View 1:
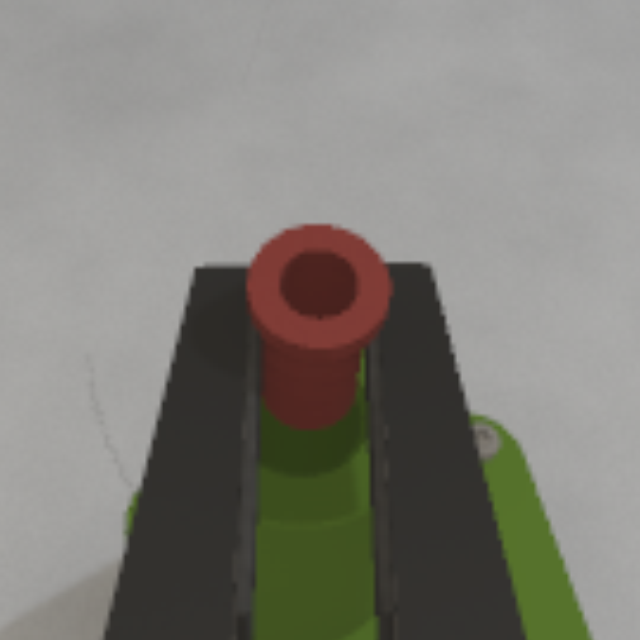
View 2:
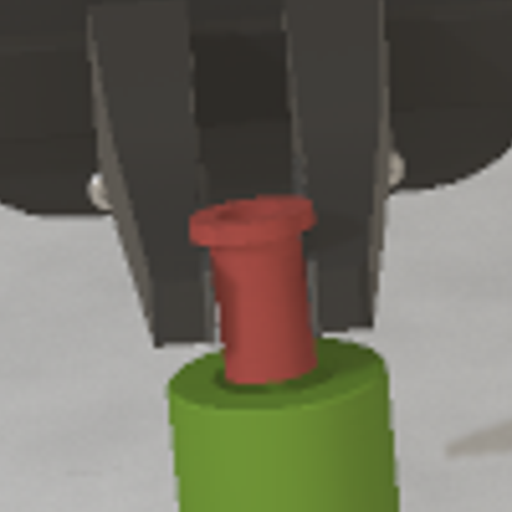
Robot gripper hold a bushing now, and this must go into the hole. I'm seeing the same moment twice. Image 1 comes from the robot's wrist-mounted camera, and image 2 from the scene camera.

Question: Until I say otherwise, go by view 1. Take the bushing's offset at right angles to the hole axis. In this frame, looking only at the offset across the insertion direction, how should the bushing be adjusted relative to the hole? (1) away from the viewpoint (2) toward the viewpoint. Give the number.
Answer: 2
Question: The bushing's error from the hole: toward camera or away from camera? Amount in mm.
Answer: Away from camera, 2 mm.
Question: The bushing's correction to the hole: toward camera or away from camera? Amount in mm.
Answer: Toward camera, 2 mm.
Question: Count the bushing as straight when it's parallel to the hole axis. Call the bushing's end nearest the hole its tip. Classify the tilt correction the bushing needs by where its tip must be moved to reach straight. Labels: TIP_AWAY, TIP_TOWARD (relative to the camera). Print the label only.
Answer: TIP_TOWARD
